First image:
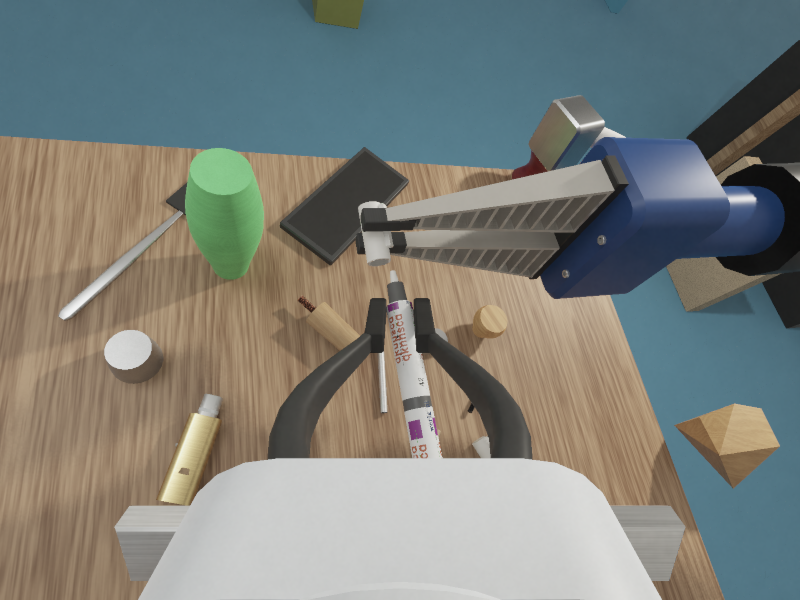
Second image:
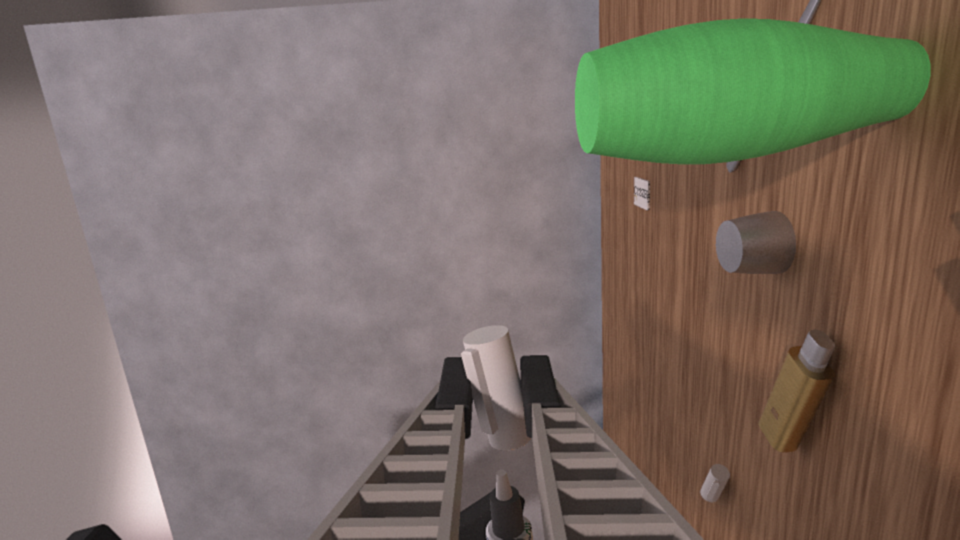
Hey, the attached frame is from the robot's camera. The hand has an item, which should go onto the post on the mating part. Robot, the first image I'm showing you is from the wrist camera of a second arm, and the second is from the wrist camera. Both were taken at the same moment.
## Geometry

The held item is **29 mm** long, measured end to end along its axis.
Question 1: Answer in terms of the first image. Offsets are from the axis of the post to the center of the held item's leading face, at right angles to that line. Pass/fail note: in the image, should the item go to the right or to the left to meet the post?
To the right
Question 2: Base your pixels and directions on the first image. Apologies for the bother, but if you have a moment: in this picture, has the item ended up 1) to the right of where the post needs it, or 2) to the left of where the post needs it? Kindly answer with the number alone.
2
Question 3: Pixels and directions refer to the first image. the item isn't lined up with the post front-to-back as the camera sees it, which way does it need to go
forward, toward the camera
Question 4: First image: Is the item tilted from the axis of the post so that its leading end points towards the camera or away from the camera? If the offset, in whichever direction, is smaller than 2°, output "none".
away
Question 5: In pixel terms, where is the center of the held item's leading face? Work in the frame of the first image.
(379, 262)
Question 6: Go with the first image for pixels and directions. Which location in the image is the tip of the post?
(392, 271)
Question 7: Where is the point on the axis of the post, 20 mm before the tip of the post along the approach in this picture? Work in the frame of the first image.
(385, 234)
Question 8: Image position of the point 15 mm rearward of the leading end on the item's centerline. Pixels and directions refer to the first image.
(374, 233)
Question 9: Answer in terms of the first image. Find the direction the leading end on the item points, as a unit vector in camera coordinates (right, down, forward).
[0.17, 0.96, -0.21]
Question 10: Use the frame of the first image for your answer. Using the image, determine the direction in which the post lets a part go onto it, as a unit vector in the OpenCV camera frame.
[0.17, 0.93, -0.33]
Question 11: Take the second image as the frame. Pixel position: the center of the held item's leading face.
(511, 437)
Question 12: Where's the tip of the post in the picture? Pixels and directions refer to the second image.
(501, 472)
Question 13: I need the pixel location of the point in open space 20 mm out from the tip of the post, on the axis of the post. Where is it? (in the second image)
(492, 402)
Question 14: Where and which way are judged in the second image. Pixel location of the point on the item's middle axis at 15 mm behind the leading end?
(498, 386)
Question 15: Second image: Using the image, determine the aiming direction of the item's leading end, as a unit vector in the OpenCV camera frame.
[0.23, 0.95, 0.22]
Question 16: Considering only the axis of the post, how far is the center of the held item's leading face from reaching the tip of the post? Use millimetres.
7 mm
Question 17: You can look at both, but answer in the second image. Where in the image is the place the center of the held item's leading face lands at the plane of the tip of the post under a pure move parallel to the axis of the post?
(514, 460)
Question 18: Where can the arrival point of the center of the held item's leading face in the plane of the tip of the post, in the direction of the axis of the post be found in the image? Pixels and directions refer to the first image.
(381, 275)
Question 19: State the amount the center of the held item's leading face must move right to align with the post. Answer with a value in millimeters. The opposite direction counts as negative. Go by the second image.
-4
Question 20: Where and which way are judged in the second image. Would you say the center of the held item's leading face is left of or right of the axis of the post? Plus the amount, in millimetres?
4 mm right
